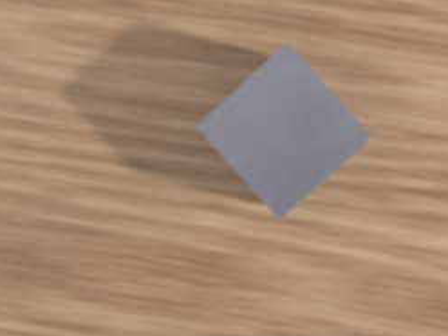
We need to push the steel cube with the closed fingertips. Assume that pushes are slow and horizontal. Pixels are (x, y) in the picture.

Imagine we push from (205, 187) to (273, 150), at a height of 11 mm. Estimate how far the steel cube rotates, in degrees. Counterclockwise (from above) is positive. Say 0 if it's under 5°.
0
